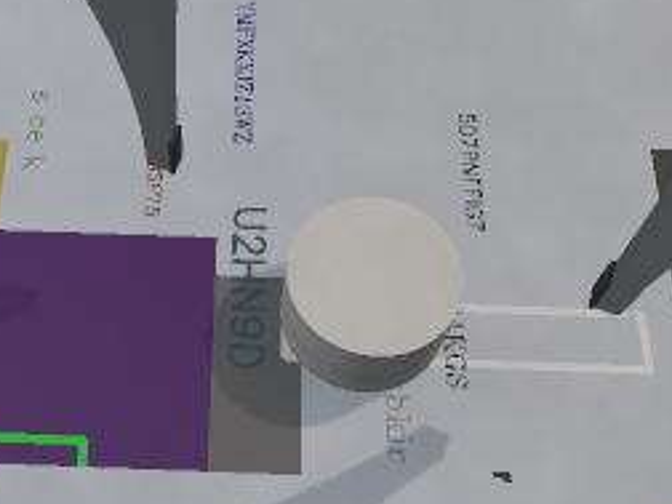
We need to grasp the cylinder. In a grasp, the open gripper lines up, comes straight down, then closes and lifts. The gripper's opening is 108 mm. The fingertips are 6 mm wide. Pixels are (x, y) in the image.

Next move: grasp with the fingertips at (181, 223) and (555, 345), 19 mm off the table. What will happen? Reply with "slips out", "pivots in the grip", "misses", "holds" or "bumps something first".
holds
